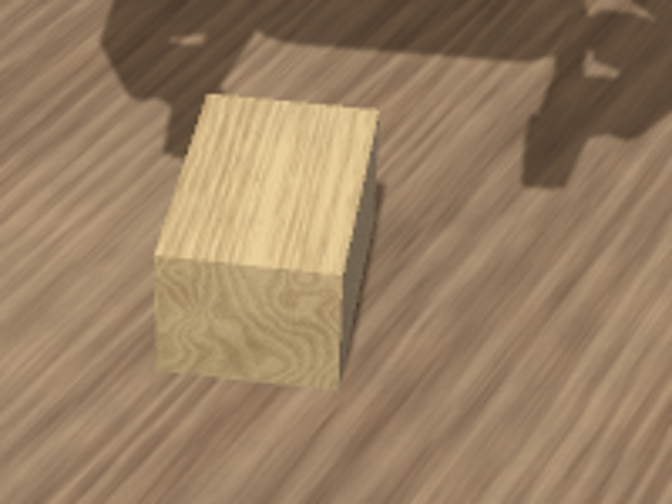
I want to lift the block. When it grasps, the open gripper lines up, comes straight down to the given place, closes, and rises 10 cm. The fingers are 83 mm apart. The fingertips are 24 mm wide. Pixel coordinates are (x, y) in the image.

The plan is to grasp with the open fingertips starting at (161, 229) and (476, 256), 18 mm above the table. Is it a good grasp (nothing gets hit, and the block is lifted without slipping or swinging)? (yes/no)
yes
